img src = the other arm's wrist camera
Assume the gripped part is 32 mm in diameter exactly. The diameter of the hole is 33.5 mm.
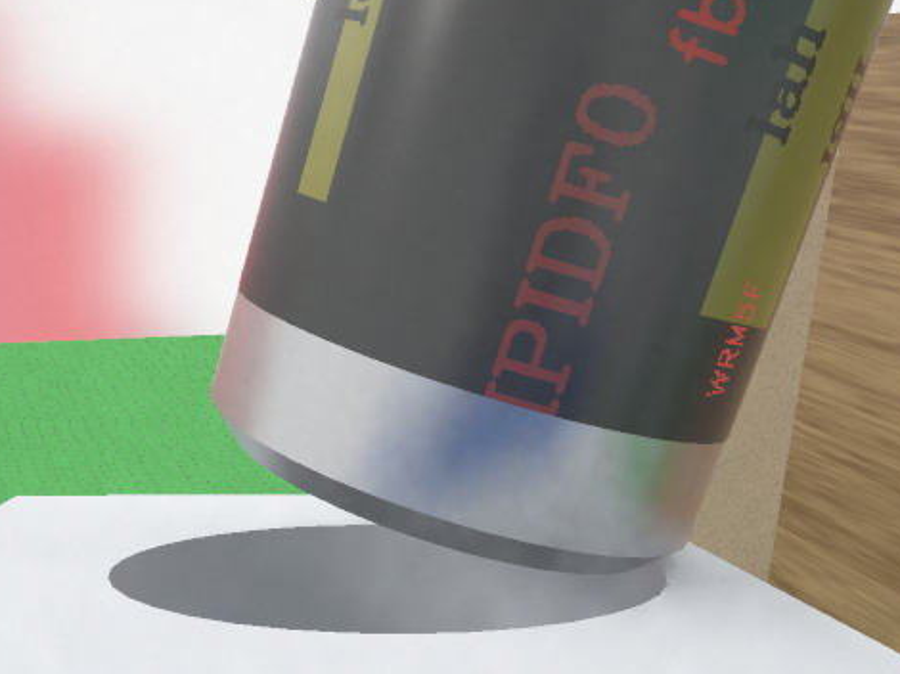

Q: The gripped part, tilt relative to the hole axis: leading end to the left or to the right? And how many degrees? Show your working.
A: Leading end at [438, 482]
20 mm back along its center line: [534, 184]
If it were straight, that would be at [440, 173]
The difference has a component of 92.0 px to the right
At about 15.95 px/mm, that's 92.0 / 15.95 = 5.8 mm
Its tail end leans asin(5.8 / 20) = 17° that way, so its leading end points to the left
Final answer: 17° left
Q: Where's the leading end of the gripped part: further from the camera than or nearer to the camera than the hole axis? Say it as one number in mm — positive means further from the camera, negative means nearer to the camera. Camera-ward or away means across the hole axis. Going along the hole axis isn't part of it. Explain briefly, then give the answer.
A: Leading end at [438, 482], hole at [384, 567]
Gap along the axis ≈ 4.6 mm
Pushed straight in, it lands at [437, 550]
Its miss has a component of 16.9 px further from the camera
Scale that way ≈ 2.88 px/mm
Offset = 16.9 / 2.88 = 5.9 mm
Final answer: 5.9
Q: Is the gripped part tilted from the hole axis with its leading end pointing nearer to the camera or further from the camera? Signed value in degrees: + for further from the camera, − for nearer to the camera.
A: 8
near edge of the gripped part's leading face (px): [433, 543]
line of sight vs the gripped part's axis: 76°
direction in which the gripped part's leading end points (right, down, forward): [-0.27, 0.93, 0.23]
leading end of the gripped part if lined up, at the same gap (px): [384, 493]
